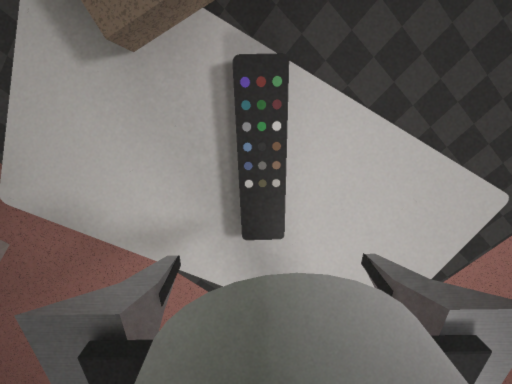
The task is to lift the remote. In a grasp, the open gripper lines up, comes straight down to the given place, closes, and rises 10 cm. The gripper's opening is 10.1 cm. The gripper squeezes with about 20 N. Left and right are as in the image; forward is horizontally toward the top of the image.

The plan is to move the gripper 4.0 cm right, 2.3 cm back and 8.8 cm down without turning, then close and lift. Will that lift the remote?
No

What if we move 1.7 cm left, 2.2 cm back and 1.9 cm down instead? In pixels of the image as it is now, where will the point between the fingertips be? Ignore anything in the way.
(243, 268)

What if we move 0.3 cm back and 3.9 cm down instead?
(267, 228)

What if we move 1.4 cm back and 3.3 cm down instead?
(267, 245)

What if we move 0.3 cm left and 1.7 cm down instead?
(264, 241)

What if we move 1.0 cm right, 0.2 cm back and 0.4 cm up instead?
(291, 266)

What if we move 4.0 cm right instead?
(342, 259)

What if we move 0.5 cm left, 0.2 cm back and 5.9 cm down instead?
(259, 214)

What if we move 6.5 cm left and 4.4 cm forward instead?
(139, 184)
